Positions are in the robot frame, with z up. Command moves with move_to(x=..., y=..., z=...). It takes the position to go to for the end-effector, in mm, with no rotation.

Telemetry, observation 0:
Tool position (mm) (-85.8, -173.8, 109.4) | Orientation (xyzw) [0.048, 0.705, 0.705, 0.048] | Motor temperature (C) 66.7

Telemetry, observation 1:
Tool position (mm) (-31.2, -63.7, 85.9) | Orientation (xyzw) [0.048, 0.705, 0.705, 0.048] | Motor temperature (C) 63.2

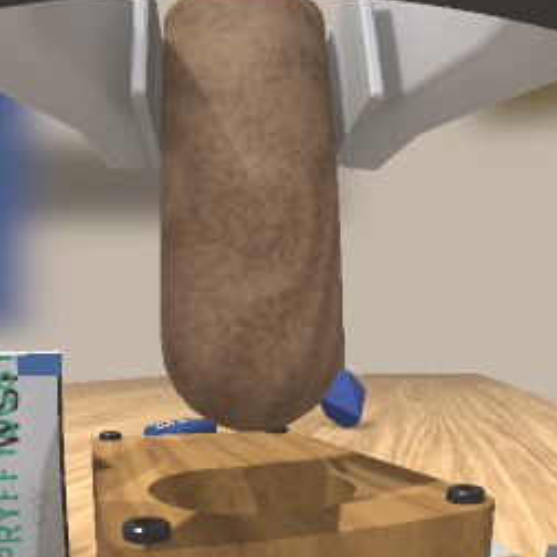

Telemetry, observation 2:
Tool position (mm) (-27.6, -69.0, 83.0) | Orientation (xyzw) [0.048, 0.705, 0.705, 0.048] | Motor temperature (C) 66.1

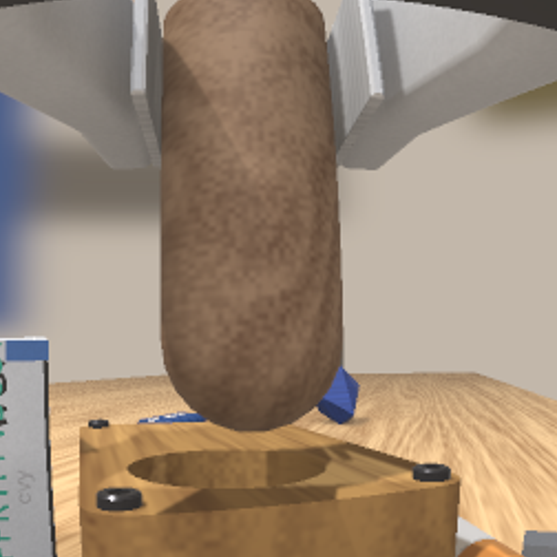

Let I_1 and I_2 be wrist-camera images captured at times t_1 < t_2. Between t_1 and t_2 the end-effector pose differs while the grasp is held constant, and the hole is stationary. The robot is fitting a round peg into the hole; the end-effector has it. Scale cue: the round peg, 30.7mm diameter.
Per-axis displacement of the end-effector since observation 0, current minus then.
(58.2, 104.8, -26.4)
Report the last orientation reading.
[0.048, 0.705, 0.705, 0.048]
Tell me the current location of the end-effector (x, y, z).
(-27.6, -69.0, 83.0)
